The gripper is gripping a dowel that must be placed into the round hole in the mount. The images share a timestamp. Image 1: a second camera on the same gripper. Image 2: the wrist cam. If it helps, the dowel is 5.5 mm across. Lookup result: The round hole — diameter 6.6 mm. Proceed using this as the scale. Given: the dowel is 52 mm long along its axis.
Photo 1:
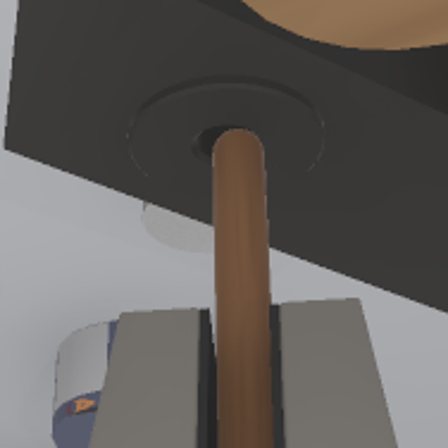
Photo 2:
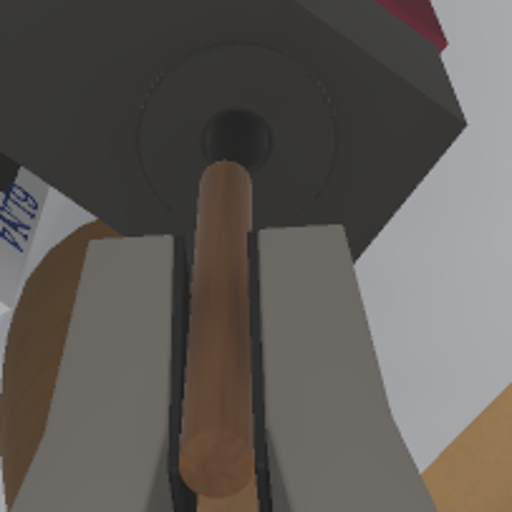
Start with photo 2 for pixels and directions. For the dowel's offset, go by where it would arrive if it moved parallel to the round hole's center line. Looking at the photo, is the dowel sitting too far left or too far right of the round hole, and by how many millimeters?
Too far left, 1.1 mm

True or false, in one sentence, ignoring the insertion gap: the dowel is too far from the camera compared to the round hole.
True, it is too far from the camera.
